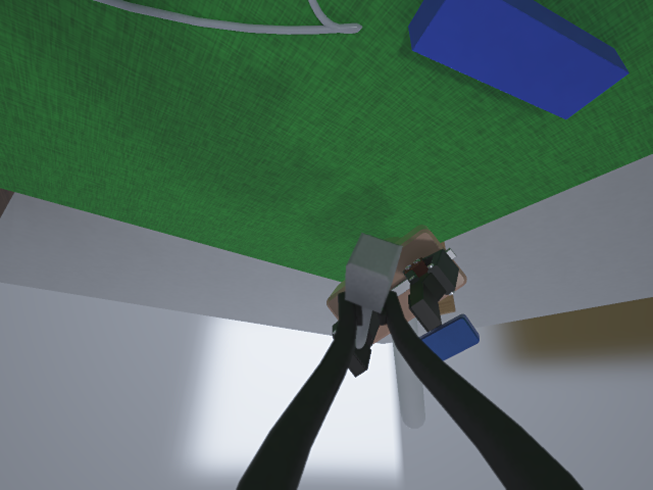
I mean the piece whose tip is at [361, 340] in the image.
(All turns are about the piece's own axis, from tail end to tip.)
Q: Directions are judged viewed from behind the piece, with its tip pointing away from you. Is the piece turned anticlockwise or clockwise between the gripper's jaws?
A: Clockwise
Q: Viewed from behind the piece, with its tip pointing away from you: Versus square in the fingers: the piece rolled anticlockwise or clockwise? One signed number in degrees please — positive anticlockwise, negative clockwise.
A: -25.0
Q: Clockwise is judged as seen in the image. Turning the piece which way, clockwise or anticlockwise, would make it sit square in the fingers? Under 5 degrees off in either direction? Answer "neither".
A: Anticlockwise
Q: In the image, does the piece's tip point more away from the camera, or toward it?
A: Away
